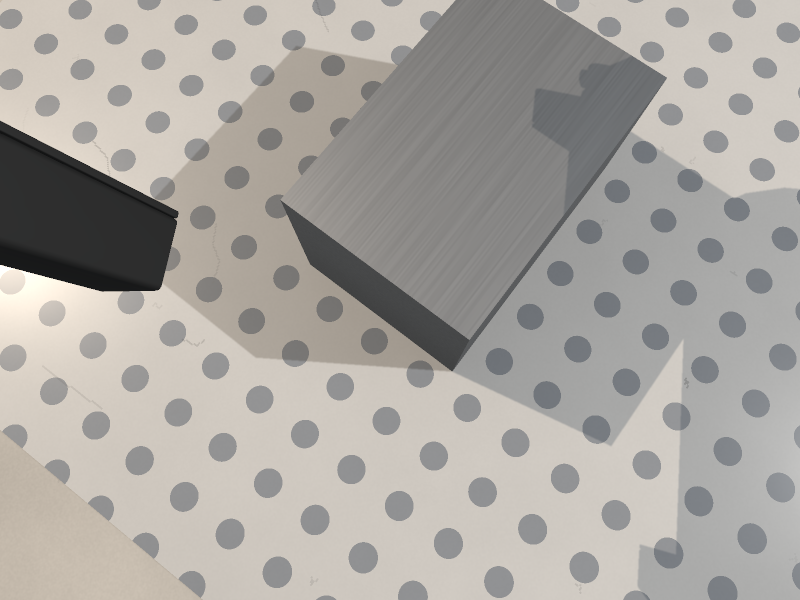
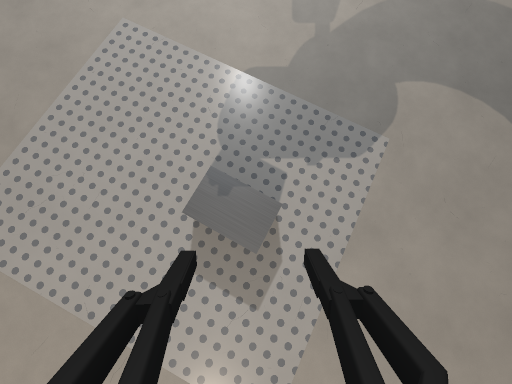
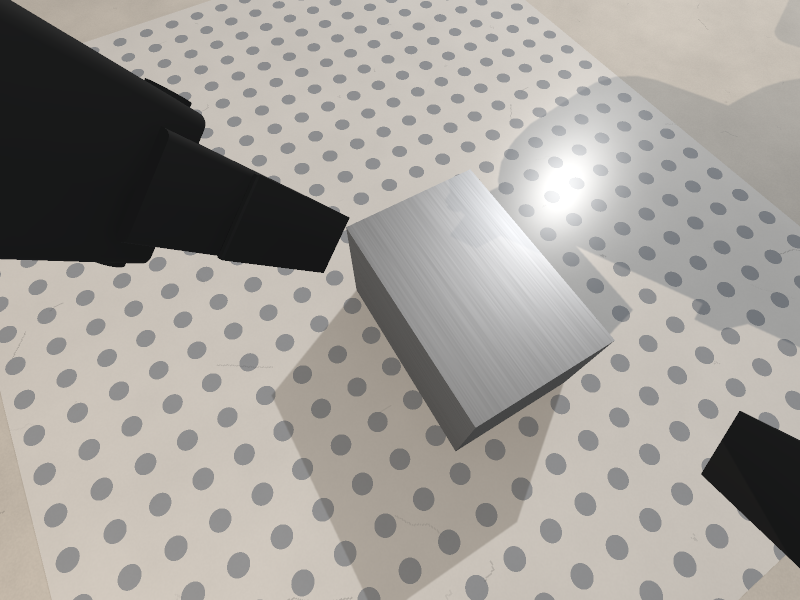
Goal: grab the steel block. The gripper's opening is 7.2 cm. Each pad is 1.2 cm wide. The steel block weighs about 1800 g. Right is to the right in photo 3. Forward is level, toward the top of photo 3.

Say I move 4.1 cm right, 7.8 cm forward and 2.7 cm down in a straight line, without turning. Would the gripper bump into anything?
No.
